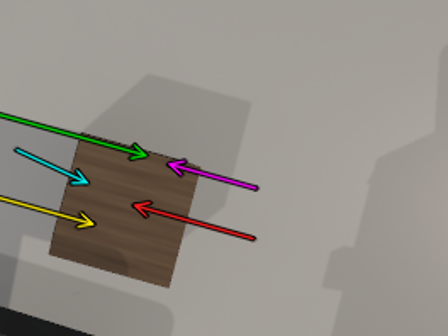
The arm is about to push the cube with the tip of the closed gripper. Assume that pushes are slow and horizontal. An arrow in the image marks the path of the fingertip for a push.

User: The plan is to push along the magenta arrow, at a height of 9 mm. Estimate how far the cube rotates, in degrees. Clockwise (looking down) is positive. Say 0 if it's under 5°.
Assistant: -11
